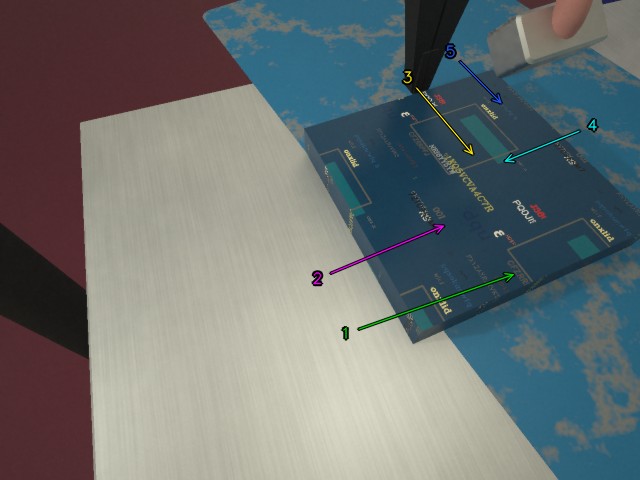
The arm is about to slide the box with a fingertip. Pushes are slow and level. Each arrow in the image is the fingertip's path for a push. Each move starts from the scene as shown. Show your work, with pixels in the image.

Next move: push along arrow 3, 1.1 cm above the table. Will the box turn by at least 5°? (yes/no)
Center of mass: [459, 184]
Path: [416, 87] to [472, 153]
Looking along the push, its line passes 2.3 cm left of the center of mass.
Pushing on the left turns it clockwise.
Answer: yes

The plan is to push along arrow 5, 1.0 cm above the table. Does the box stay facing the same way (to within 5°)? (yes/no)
Center of mass: [459, 184]
Path: [460, 61] to [500, 102]
Looking along the push, its line passes 7.2 cm left of the center of mass.
Pushing on the left turns it clockwise.
Answer: no
